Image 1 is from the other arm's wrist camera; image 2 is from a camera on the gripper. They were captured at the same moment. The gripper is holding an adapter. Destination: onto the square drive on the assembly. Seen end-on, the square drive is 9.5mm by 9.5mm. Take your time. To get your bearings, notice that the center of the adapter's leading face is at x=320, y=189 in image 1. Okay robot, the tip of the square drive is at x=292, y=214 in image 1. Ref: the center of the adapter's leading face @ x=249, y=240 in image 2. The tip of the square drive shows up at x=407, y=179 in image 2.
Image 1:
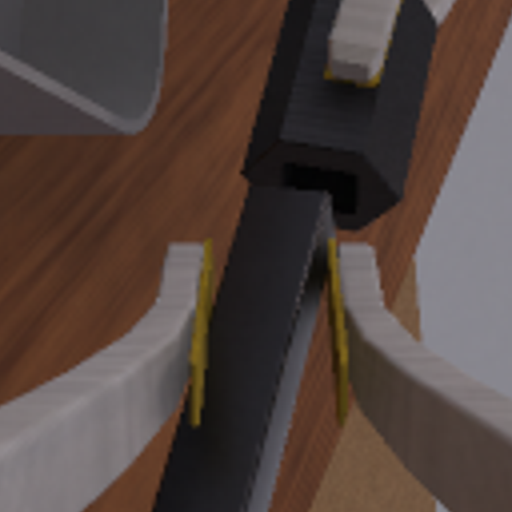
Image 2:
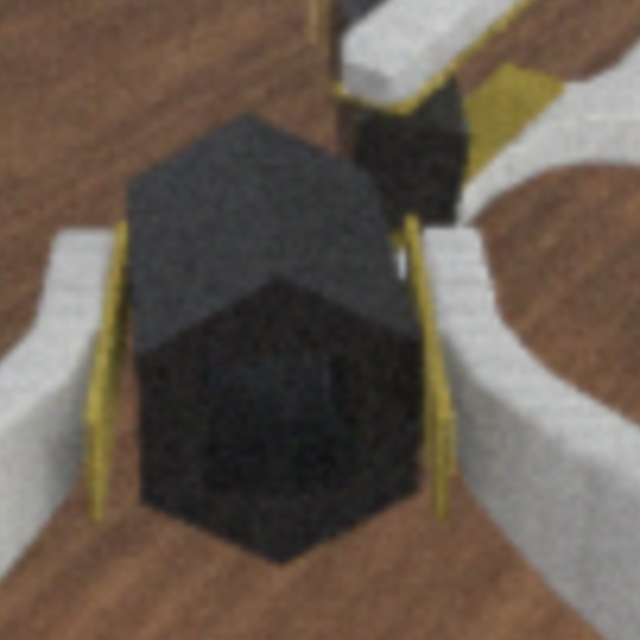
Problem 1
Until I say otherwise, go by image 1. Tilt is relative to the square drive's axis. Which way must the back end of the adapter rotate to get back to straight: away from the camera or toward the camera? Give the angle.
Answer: Away from the camera, 4°
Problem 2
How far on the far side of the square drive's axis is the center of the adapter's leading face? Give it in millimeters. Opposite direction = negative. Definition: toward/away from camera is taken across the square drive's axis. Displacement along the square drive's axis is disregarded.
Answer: 12.9
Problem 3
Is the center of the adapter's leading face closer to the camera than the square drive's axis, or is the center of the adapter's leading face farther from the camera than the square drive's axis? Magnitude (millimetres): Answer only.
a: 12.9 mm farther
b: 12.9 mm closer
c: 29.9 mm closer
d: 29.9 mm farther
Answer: a
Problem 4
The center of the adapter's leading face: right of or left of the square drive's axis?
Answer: Right
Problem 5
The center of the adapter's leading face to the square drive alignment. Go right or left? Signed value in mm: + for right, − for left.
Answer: -2.4
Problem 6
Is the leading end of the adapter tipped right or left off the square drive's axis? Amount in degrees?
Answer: Right, 1 deg
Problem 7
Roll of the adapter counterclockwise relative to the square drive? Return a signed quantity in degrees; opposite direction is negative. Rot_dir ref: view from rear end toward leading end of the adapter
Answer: 7
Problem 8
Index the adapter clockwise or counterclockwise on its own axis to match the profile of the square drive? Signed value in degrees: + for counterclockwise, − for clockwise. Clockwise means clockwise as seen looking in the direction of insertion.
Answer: -7
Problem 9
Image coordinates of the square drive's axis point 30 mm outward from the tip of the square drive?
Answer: x=343, y=31
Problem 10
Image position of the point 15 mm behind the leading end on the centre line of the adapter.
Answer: x=341, y=98
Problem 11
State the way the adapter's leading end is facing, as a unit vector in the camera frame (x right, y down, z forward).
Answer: [-0.22, 0.85, -0.47]
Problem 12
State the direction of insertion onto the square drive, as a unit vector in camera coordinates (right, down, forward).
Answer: [-0.23, 0.81, -0.53]
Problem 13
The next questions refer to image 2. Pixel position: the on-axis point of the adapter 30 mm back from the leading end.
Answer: x=280, y=422
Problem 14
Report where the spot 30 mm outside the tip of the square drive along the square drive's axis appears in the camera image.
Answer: x=433, y=333
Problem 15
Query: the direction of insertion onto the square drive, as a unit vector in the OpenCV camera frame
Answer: [0.00, -0.43, 0.90]
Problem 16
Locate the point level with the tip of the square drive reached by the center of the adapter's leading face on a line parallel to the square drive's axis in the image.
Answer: x=250, y=173
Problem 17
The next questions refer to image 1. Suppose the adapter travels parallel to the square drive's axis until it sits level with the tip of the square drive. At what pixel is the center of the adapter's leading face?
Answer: x=296, y=277
